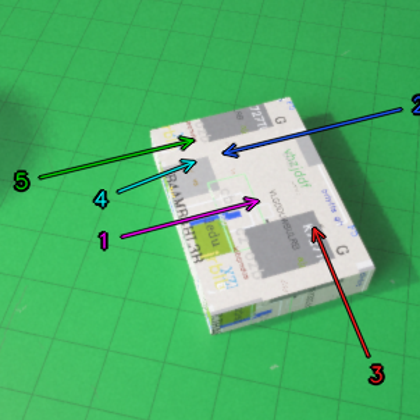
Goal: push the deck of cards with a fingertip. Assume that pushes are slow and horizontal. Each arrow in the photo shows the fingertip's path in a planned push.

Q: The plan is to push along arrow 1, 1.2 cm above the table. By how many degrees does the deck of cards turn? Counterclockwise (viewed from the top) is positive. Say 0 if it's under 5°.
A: 0
